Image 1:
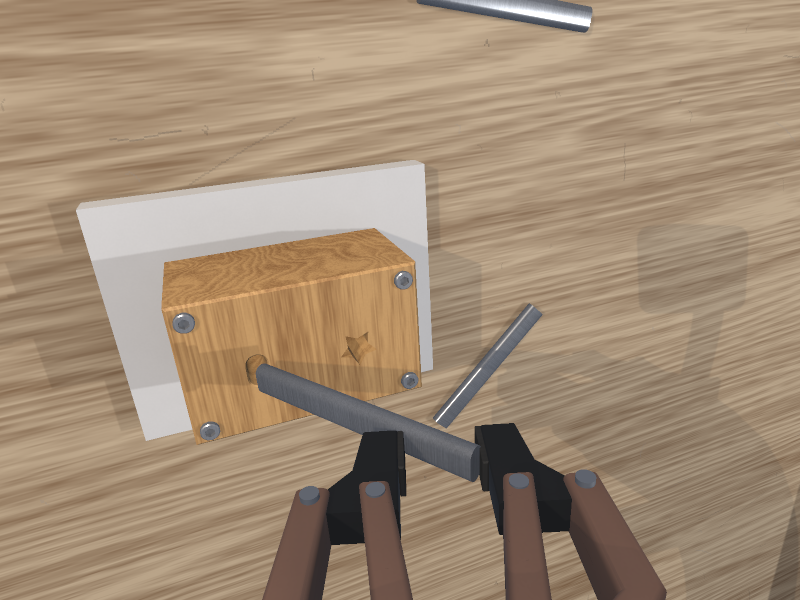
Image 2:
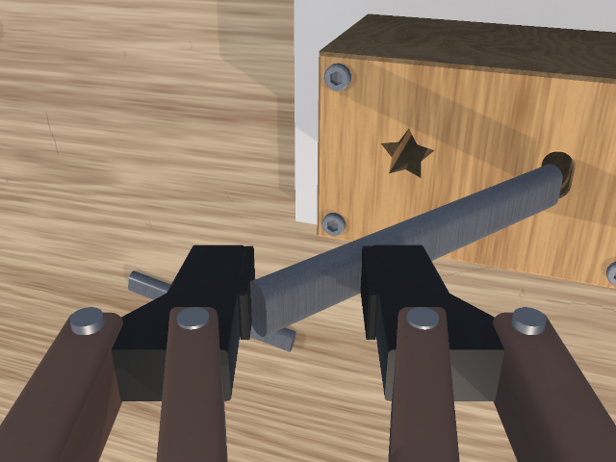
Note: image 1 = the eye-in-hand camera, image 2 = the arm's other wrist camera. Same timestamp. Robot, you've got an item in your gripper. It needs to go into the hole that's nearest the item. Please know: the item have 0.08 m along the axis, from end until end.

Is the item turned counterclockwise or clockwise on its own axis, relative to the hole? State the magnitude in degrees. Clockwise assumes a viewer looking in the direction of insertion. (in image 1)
counterclockwise, 0.2 deg
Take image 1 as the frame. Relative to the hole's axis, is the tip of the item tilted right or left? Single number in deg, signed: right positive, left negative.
-33.7
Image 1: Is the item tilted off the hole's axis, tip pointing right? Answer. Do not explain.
no
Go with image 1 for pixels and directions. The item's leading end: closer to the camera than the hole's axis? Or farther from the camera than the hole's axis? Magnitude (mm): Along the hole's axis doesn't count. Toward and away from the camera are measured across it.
closer, 0.2 mm
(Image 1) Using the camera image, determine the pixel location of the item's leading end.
[263, 377]
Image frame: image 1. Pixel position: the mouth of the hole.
[258, 370]
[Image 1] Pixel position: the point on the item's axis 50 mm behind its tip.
[382, 425]
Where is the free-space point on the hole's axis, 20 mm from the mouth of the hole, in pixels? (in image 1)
[266, 401]
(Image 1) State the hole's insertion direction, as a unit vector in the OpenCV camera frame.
[-0.35, -0.36, 0.87]
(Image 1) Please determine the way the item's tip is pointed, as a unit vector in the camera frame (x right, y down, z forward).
[-0.81, -0.20, 0.56]
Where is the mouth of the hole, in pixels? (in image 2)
[555, 175]
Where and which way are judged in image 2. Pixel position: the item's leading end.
[549, 185]
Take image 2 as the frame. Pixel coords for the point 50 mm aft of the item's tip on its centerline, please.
[390, 253]
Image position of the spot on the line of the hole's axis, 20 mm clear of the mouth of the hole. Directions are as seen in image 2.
[553, 212]
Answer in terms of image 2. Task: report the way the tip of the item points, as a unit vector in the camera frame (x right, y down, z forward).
[0.80, -0.29, 0.52]
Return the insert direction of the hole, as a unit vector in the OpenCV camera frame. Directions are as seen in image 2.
[0.33, -0.47, 0.82]
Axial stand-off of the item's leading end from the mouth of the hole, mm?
5.9 mm
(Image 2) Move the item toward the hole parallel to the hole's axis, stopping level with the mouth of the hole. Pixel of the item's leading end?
[550, 175]
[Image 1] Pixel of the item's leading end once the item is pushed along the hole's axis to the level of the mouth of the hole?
[261, 369]
